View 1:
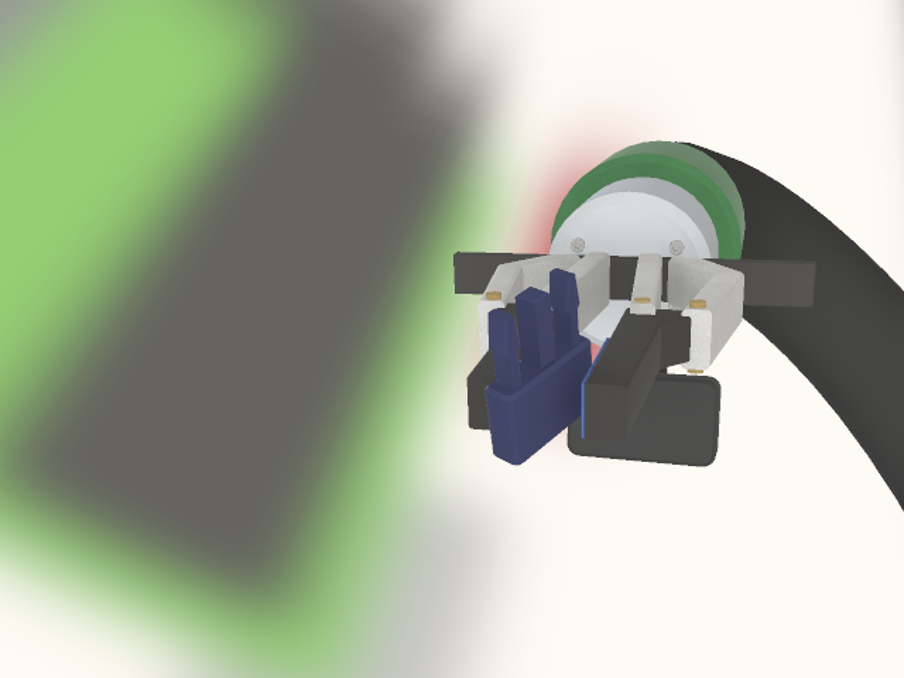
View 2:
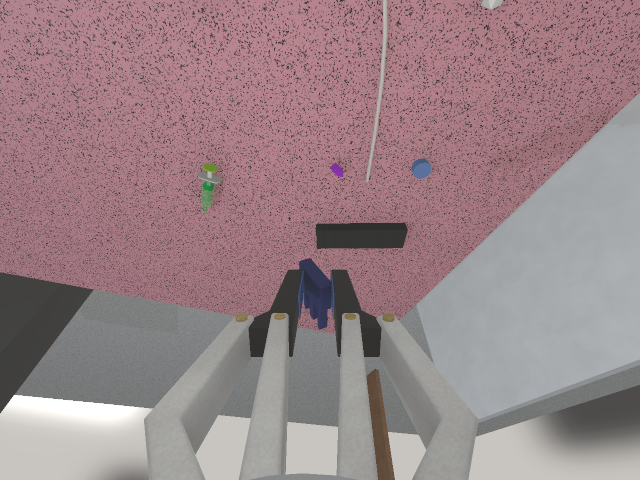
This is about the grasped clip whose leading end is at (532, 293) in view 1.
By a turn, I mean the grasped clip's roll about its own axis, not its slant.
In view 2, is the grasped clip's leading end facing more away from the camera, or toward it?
Away

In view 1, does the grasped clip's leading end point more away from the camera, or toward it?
Toward

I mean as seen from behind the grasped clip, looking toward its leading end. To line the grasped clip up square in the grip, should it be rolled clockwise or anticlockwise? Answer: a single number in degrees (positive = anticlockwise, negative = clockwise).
-28
